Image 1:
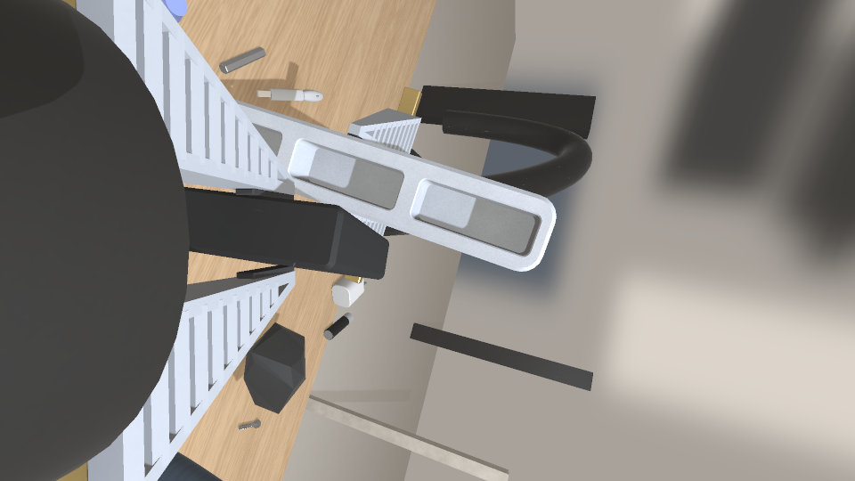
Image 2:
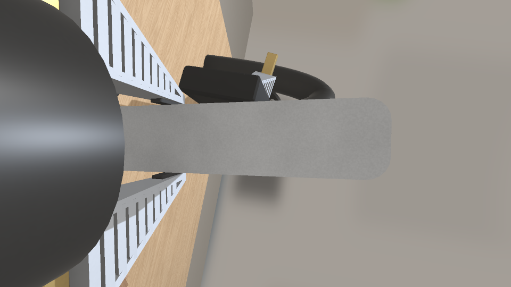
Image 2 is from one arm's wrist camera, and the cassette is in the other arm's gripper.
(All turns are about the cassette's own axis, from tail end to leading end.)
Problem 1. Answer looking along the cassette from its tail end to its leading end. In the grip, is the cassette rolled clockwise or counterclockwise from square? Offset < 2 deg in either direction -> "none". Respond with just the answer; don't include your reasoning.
clockwise
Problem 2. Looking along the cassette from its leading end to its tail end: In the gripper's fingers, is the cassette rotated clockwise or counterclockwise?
counterclockwise
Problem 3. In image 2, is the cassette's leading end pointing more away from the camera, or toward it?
toward
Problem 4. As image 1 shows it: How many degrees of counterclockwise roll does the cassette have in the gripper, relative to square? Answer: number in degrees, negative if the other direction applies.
-7
